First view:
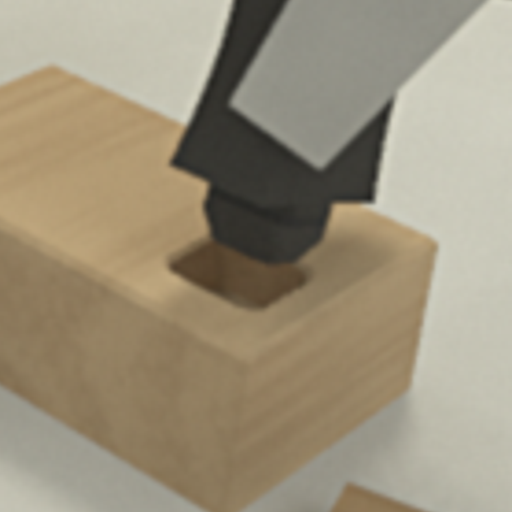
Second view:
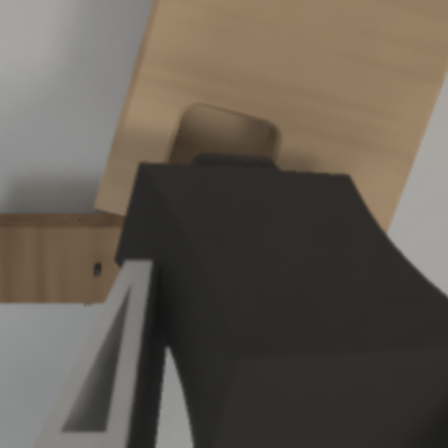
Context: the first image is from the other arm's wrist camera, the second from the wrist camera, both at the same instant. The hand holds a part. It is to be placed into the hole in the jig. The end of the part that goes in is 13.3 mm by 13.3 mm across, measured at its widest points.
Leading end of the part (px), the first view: [253, 251]
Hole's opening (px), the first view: [239, 268]
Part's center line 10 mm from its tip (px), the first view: [275, 180]
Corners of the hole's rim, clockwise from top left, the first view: [160, 263], [226, 227], [317, 272], [252, 311]
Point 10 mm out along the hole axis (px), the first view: [248, 203]
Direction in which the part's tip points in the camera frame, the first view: [-0.27, 0.95, 0.12]
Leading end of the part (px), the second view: [215, 181]
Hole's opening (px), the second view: [220, 160]
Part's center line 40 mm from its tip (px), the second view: [335, 366]
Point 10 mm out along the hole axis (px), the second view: [220, 191]
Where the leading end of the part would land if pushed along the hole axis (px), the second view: [216, 170]
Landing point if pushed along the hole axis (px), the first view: [250, 274]
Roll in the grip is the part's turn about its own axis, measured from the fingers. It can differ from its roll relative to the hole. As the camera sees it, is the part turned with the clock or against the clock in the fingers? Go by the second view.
with
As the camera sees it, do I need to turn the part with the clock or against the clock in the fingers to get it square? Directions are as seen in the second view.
against
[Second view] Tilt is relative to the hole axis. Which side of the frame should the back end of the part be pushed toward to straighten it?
Left
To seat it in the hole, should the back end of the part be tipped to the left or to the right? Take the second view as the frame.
left
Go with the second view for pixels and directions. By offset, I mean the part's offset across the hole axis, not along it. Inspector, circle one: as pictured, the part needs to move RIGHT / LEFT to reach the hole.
Right
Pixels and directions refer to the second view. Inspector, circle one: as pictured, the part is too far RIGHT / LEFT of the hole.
Left
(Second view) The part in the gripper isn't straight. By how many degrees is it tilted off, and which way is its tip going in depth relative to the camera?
4°, tip toward the camera
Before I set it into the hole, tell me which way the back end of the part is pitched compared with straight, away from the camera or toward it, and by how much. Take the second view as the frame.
Away from the camera by 4°
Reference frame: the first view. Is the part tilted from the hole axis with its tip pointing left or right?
Left
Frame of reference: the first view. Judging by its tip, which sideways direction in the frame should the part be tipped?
Right
